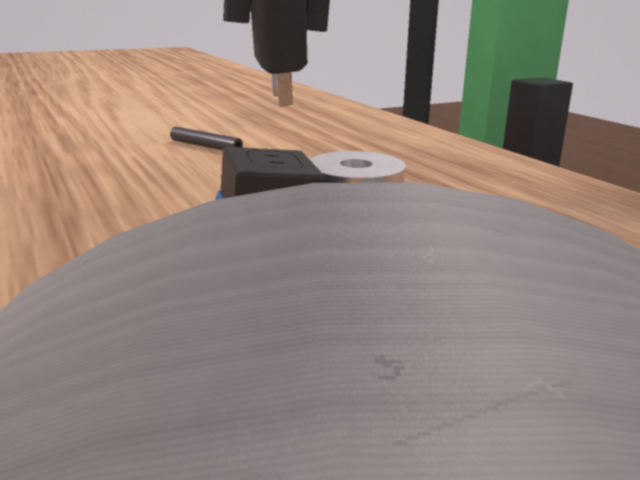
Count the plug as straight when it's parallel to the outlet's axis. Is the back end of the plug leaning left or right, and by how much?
Left, 8.1°
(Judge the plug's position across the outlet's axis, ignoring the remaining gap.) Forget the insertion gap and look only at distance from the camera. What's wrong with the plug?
Too close to the camera.
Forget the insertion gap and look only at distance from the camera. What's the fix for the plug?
Move it away from the camera.
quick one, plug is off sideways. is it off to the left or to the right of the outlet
to the right
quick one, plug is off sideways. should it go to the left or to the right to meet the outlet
to the left
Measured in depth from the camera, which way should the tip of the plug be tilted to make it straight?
Toward the camera
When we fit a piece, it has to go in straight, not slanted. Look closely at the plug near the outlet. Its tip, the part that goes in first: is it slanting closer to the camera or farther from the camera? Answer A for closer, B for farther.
B
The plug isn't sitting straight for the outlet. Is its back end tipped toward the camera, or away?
Toward
